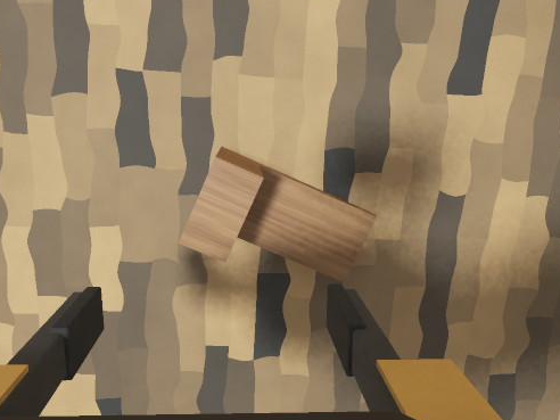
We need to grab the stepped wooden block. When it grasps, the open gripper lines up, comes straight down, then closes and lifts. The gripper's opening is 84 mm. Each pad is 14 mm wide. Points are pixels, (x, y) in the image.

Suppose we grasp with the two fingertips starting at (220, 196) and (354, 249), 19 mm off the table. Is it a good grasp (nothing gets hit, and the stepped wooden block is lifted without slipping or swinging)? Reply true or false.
false
